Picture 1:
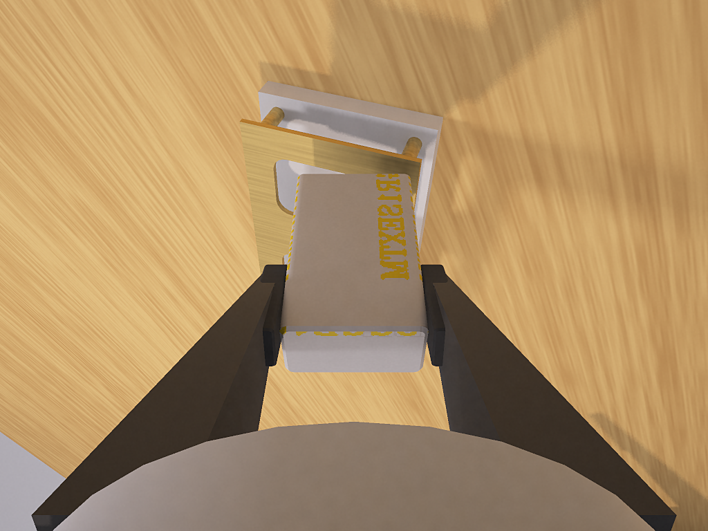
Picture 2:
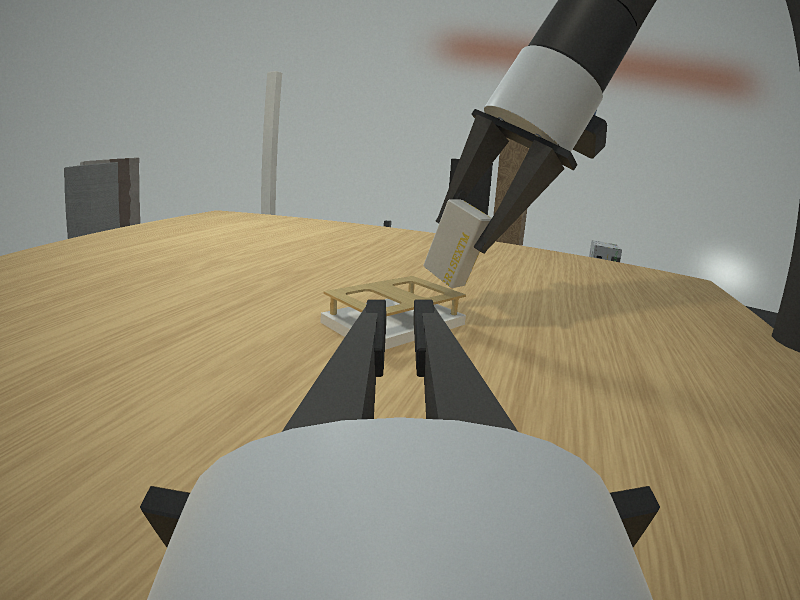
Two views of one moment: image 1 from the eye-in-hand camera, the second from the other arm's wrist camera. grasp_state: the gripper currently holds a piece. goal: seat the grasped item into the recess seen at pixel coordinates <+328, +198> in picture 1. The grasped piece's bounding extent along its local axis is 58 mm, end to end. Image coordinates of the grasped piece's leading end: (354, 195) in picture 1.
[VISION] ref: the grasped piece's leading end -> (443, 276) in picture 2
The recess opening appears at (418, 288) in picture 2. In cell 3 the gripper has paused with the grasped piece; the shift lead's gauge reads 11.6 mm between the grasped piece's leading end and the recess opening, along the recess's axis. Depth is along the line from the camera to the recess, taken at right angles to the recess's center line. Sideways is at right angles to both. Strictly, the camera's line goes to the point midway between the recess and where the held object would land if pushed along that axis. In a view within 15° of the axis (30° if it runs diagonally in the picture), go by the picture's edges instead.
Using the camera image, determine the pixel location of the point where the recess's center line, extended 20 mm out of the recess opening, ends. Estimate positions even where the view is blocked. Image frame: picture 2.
(420, 263)

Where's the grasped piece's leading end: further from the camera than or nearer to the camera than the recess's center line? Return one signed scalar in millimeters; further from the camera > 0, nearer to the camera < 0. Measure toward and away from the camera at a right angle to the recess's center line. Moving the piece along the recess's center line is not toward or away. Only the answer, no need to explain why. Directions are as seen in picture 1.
-18

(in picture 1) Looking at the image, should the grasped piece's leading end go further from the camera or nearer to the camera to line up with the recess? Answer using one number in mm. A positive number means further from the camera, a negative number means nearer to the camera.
18

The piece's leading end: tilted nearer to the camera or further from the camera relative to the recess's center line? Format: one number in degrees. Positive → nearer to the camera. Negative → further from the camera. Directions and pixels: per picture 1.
-8

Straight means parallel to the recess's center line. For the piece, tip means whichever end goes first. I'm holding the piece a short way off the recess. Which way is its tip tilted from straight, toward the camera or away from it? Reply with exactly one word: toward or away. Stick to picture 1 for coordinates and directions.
away

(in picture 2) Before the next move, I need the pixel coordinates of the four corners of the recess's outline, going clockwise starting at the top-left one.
(389, 284), (411, 280), (447, 293), (425, 298)

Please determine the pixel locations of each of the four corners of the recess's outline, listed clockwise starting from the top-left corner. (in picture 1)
(272, 156), (387, 183), (382, 238), (277, 211)

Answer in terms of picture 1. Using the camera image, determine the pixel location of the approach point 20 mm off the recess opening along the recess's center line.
(306, 236)

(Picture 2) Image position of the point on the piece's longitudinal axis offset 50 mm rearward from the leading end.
(467, 218)

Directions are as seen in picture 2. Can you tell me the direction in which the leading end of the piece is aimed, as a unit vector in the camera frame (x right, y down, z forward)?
[-0.30, 0.81, 0.50]

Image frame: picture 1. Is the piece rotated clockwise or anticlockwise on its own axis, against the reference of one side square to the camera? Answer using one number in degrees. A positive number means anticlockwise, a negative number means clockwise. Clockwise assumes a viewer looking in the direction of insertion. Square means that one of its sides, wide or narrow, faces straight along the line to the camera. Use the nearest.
0

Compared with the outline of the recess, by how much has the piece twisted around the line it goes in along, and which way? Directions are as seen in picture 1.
Anticlockwise, 2°.

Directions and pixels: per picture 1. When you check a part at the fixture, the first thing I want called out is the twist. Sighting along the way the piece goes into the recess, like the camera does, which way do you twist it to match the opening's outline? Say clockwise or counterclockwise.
clockwise

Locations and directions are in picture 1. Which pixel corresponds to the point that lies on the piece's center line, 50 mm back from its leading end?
(354, 326)

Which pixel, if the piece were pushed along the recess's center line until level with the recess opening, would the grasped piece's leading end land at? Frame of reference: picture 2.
(442, 290)

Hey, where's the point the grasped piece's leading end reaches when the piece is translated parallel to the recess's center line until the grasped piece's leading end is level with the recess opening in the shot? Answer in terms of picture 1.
(365, 173)

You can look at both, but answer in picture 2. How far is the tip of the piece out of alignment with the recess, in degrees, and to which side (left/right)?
15 degrees, left
